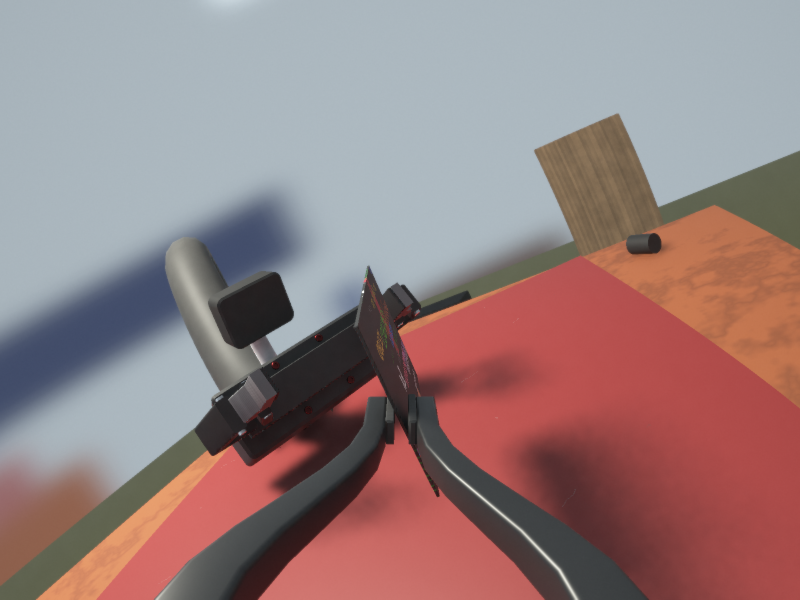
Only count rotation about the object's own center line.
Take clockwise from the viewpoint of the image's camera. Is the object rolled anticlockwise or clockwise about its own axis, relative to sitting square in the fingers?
anticlockwise
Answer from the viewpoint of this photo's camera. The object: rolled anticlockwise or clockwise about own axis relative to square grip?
anticlockwise
